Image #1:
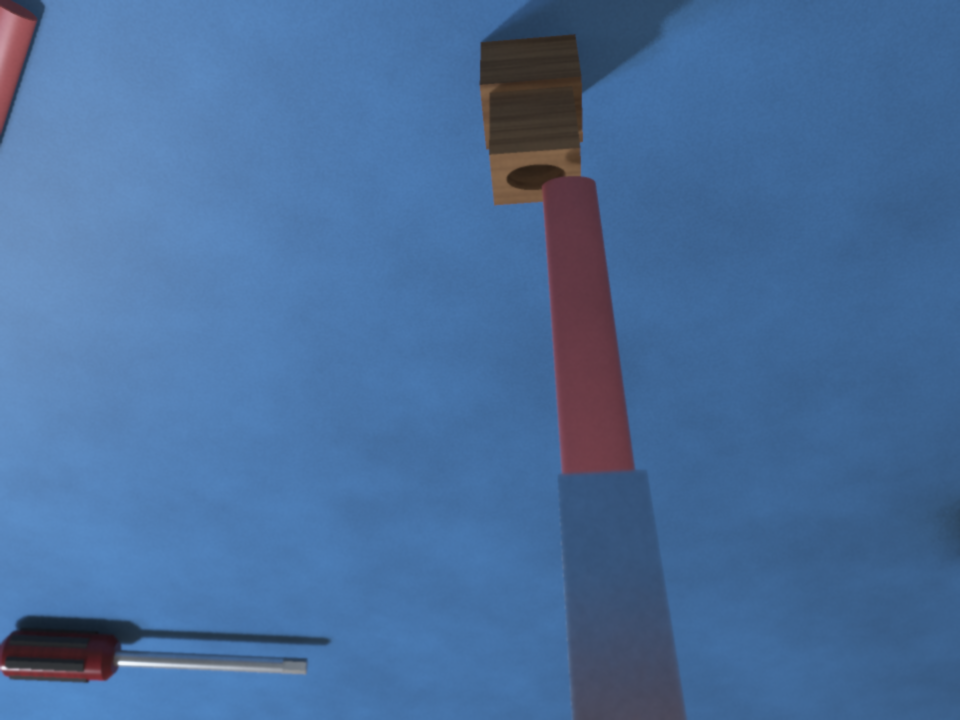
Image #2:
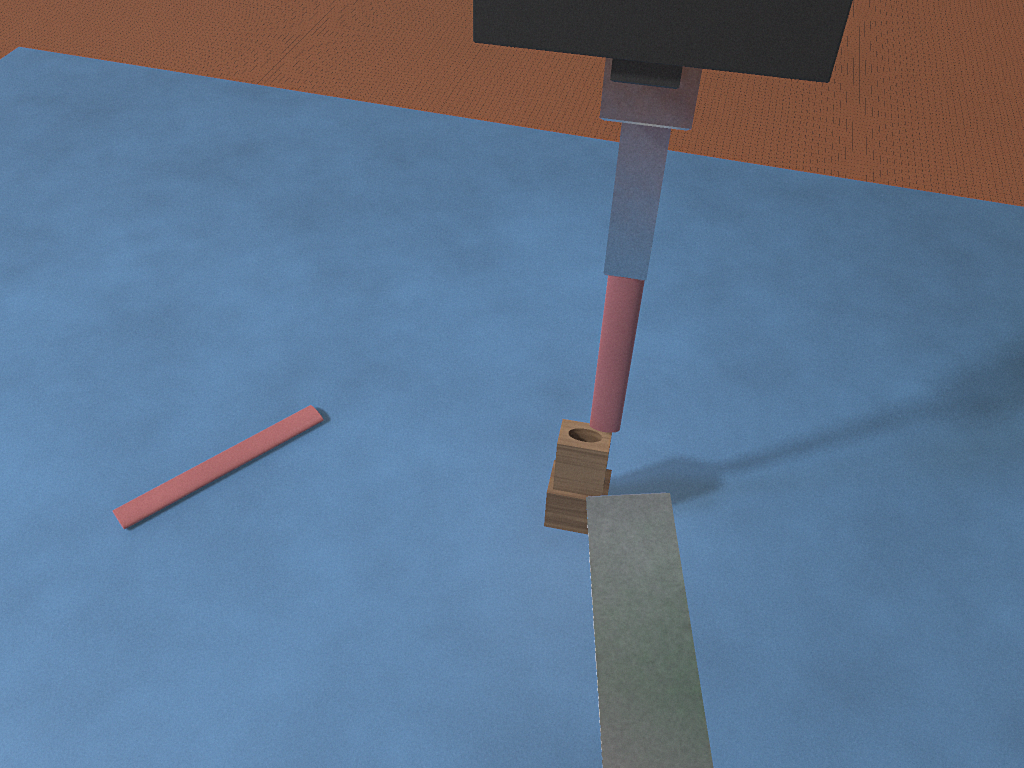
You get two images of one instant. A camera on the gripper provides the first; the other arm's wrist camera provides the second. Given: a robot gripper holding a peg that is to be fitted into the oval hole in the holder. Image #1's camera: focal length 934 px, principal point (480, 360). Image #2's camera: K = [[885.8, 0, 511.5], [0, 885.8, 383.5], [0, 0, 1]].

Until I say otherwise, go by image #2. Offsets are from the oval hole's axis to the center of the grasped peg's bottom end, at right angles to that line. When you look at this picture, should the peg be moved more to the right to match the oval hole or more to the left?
left
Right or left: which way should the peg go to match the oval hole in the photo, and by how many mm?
Left, 6.3 mm
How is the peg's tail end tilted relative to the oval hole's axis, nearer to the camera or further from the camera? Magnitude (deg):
Nearer, 3 deg
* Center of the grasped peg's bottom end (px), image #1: (568, 184)
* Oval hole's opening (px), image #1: (536, 177)
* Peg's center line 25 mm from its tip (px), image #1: (577, 268)
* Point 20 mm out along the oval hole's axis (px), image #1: (539, 235)
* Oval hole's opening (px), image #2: (585, 435)
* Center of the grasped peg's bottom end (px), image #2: (604, 427)
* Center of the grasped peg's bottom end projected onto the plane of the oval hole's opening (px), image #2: (603, 436)
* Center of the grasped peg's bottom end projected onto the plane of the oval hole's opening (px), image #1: (567, 171)
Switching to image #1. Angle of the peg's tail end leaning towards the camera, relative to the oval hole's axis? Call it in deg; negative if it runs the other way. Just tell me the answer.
-3
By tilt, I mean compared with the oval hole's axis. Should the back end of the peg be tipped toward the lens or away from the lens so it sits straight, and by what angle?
Toward the lens, 3°
